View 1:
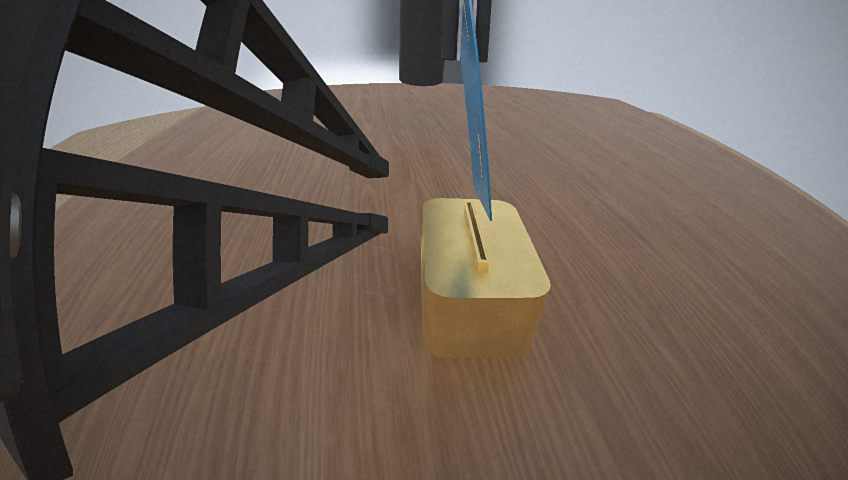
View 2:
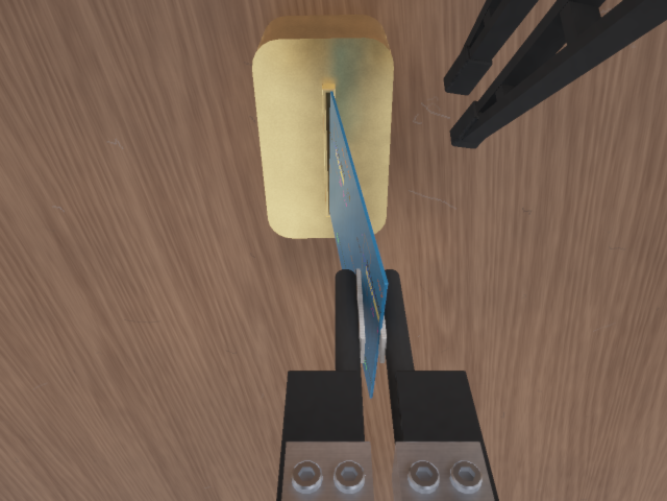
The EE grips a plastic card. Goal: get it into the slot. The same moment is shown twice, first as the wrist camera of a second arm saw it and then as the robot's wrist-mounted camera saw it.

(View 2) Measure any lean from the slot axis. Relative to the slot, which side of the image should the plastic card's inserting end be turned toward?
Right

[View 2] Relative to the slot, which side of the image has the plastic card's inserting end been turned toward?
Left

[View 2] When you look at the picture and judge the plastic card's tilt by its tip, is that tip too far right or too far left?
The tip is too far left.

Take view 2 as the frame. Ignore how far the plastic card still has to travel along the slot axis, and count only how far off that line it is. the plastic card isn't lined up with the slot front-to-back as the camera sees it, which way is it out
forward, toward the camera

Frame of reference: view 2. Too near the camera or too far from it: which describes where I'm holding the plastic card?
Too near the camera.

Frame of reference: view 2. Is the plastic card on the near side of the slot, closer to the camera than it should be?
Yes

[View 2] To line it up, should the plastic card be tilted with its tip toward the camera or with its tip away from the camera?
Tilt it 10.3° with its tip away from the camera.

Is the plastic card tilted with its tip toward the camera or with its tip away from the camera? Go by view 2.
It's tilted 10.3° with its tip toward the camera.

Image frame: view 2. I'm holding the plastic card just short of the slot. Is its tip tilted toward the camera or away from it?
Toward the camera.
